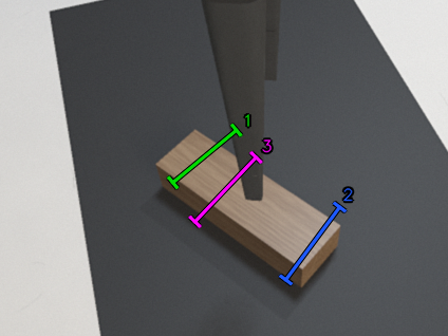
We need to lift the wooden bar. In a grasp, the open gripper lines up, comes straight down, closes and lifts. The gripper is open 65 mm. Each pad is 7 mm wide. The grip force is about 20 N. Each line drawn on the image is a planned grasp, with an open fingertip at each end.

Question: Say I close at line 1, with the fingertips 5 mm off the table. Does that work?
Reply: No
